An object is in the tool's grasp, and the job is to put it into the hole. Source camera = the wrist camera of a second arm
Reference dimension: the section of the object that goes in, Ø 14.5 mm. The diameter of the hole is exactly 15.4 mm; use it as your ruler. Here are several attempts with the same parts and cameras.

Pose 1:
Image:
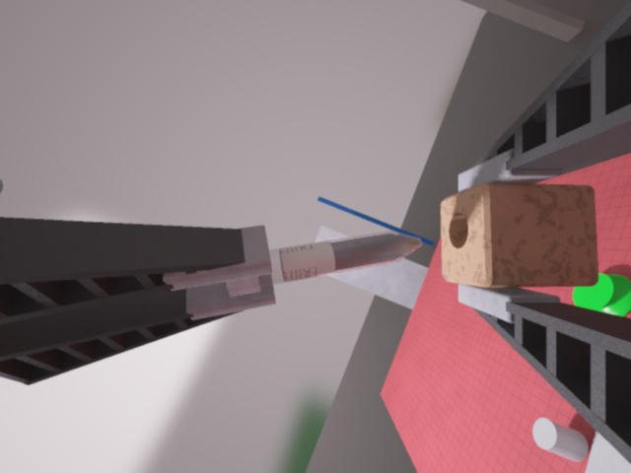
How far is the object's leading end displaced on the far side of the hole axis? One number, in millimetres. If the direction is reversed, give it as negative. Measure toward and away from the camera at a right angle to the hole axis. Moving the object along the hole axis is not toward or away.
9.5
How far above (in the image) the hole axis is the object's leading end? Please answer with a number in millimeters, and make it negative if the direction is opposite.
-5.2
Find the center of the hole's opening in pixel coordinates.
(458, 230)
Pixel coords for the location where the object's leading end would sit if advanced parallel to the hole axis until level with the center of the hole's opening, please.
(446, 242)
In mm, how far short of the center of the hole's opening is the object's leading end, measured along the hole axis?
12.6 mm

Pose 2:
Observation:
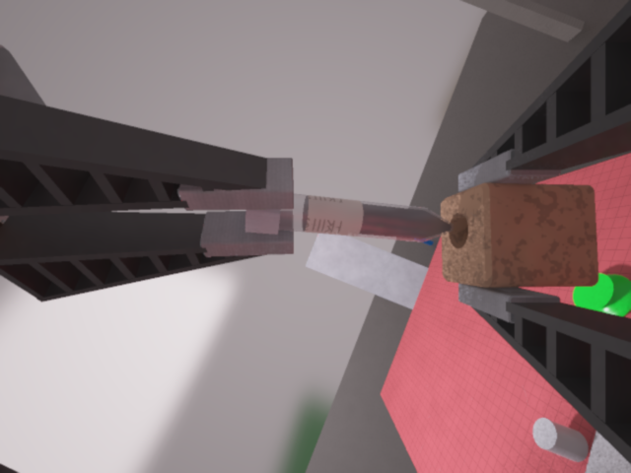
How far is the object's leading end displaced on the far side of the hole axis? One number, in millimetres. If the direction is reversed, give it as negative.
1.1
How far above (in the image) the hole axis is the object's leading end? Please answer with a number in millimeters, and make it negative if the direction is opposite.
1.3
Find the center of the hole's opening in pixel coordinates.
(458, 230)
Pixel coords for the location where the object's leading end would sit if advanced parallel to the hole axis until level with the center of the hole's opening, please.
(456, 227)
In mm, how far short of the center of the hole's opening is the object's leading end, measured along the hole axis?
2.7 mm

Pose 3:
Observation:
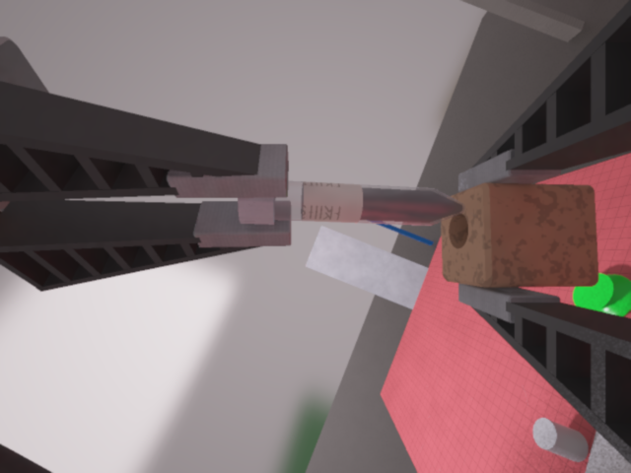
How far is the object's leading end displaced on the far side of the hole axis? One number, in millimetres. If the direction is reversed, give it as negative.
-8.6
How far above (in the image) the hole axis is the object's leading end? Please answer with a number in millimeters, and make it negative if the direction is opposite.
9.1
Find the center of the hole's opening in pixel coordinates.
(458, 230)
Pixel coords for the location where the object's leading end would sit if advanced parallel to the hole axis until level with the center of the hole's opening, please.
(471, 208)
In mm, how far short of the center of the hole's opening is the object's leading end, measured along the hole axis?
3.5 mm

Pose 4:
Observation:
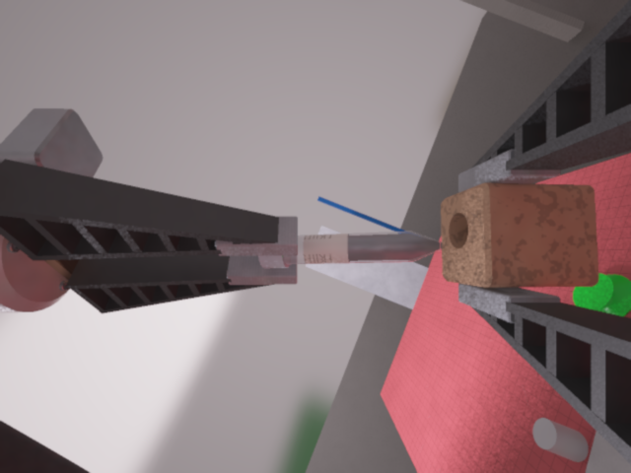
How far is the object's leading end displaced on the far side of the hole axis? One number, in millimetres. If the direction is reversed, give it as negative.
9.2
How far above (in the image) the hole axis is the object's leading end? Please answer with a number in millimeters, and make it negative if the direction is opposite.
-6.7
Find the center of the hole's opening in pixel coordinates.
(458, 230)
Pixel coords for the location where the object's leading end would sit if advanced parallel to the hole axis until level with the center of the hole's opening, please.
(446, 245)
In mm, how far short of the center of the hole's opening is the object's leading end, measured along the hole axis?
2.6 mm
